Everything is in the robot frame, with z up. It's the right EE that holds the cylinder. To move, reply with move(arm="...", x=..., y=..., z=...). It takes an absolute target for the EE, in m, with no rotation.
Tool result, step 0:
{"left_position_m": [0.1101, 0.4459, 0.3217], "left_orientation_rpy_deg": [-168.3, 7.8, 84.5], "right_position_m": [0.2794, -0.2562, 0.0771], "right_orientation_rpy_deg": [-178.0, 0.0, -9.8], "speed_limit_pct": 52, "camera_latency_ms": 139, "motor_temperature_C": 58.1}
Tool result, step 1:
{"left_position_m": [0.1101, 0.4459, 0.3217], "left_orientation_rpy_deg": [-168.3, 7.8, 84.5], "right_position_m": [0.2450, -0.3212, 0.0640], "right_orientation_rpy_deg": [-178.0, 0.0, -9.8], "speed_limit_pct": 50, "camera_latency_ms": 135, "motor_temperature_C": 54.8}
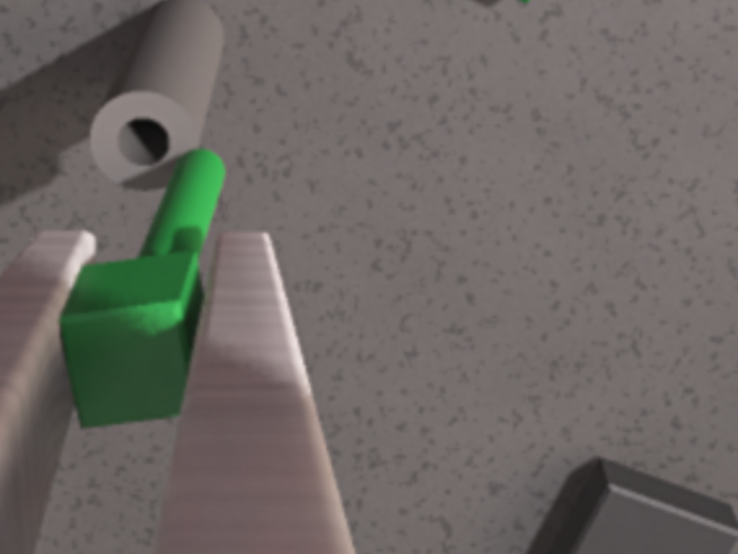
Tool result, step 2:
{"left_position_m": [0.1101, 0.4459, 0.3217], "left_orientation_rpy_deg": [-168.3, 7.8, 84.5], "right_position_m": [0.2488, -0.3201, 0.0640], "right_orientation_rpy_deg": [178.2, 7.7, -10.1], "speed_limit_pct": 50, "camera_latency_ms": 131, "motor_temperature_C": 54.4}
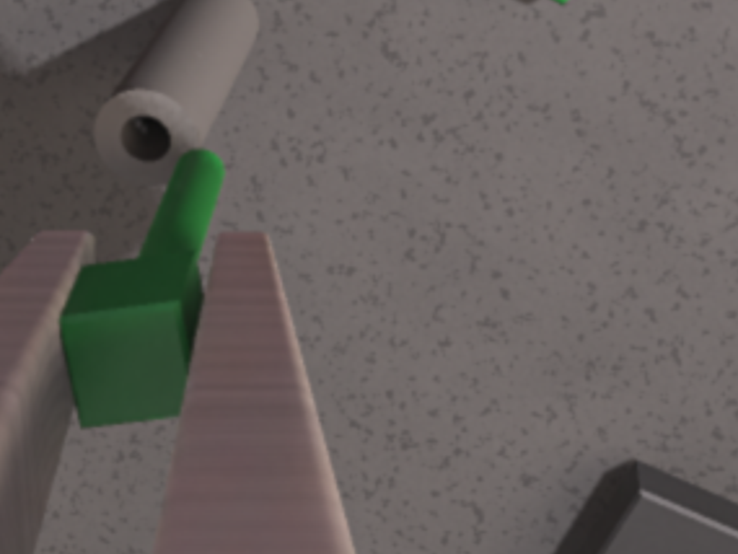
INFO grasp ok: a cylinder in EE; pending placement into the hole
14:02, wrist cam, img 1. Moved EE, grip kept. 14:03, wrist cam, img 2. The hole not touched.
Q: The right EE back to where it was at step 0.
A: move(arm="right", x=0.2794, y=-0.2562, z=0.0771)
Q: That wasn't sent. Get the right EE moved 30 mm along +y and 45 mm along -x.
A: move(arm="right", x=0.2038, y=-0.2901, z=0.0640)
